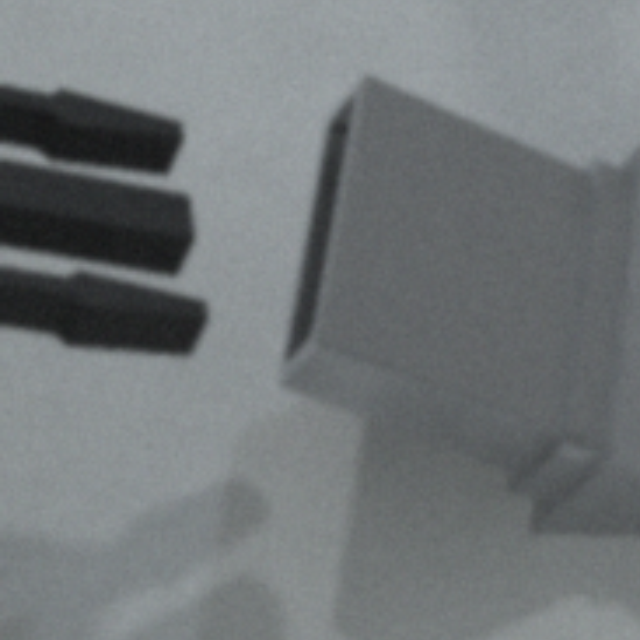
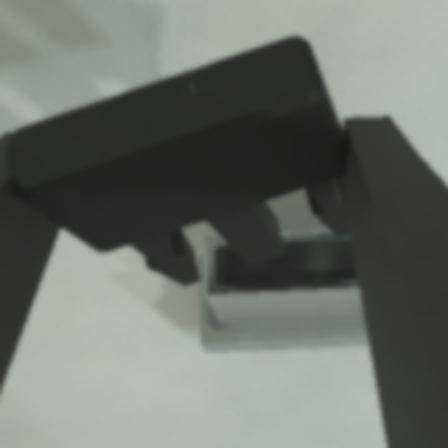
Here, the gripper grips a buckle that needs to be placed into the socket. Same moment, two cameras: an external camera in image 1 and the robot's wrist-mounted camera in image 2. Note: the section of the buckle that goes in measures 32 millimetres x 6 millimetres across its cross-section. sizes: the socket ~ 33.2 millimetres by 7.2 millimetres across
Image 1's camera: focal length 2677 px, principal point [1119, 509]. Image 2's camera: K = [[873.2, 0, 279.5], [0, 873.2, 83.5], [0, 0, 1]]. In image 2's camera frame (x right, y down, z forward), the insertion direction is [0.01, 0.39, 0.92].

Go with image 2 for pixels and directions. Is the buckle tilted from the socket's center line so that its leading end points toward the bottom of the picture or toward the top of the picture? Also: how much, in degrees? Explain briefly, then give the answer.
Leading end at [263, 242]
50 mm back along its center line: [160, 116]
If it were straight, that would be at [251, 135]
The difference has a component of 22.0 px toward the top of the picture
At about 8.76 px/mm, that's 22.0 / 8.76 = 2.5 mm
Its rear end leans asin(2.5 / 50) = 3° that way, so its leading end points toward the bottom of the picture
Answer: 3° down

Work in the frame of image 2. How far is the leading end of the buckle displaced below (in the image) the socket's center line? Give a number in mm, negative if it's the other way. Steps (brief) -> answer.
Leading end at [263, 242], socket at [309, 261]
Gap along the axis ≈ 13.4 mm
Pushed straight in, it lands at [266, 260]
Its miss has a component of 1.2 px toward the top of the picture
Scale that way ≈ 5.79 px/mm
Offset = 1.2 / 5.79 = 0.2 mm
Answer: -0.2

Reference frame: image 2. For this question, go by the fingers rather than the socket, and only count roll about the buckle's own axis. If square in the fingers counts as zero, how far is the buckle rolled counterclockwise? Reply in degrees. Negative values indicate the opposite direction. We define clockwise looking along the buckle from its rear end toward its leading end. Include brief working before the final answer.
Across its leading end, its midline runs from [178, 269] to [350, 214]
Square in the fingers, that would run from [176, 251] to [353, 233]
So it's rolled about 12° counterclockwise
Answer: 12

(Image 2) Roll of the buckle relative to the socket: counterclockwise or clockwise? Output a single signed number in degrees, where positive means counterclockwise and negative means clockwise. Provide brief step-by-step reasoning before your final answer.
Across its leading end, its midline runs from [178, 269] to [350, 214]
Matched to the socket, that would run from [177, 250] to [353, 233]
So it's rolled about 13° counterclockwise
Answer: 13

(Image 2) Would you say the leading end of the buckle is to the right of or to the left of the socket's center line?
left
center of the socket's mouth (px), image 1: [321, 225]
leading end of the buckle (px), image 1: [186, 236]
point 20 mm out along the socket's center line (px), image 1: [139, 151]
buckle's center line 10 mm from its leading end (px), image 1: [86, 218]
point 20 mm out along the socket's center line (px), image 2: [312, 233]
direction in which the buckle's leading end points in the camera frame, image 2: [0.21, 0.43, 0.88]
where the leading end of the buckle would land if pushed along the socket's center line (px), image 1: [308, 284]

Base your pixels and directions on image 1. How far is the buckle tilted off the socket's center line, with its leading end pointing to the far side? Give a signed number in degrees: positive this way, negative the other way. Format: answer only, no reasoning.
4

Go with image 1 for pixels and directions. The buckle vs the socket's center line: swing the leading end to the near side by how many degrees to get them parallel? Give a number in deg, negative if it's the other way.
4
